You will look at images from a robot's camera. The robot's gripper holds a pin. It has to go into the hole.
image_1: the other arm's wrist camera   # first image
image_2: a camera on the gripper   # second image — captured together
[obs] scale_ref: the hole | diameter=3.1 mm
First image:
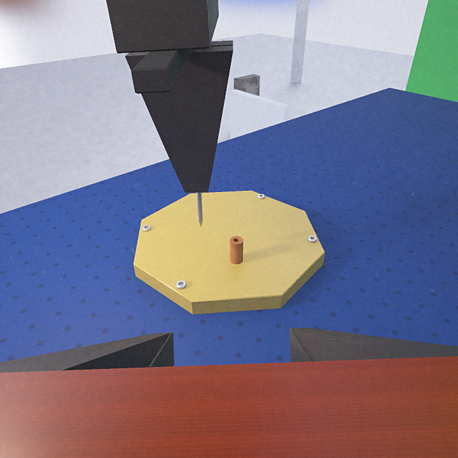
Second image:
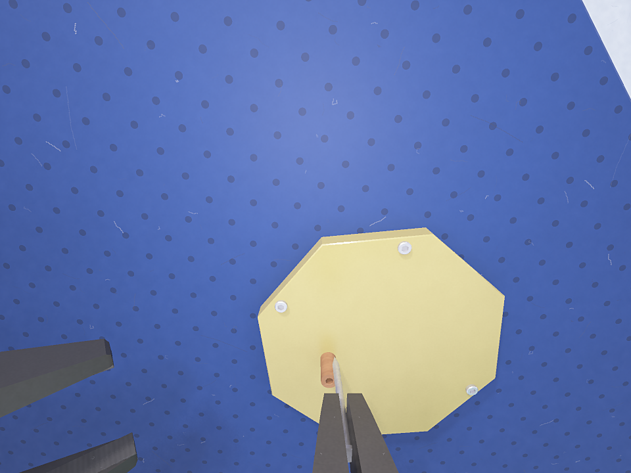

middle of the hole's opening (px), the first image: (236, 239)
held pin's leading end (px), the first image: (200, 226)
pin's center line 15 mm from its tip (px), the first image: (199, 201)
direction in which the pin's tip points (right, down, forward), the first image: [0.00, 0.84, 0.54]
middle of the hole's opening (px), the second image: (329, 381)
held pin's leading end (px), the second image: (334, 357)
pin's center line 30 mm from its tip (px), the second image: (344, 429)
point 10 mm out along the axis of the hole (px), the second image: (330, 400)
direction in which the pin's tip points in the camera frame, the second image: [-0.04, -0.33, 0.94]
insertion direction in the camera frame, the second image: [0.00, -0.33, 0.94]
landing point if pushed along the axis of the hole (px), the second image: (333, 344)
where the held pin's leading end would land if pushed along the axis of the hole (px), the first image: (201, 238)

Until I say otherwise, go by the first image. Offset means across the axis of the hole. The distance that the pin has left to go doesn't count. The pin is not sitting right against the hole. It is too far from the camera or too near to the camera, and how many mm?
Too far from the camera, by 2 mm.

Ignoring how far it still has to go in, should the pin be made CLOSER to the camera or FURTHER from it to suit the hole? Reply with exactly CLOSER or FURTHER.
CLOSER

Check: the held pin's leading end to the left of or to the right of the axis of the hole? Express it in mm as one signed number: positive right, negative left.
-19

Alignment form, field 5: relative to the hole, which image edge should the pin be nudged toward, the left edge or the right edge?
Right edge

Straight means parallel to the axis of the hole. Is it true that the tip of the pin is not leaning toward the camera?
No

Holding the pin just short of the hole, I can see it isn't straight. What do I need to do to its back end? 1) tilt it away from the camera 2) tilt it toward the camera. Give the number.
2
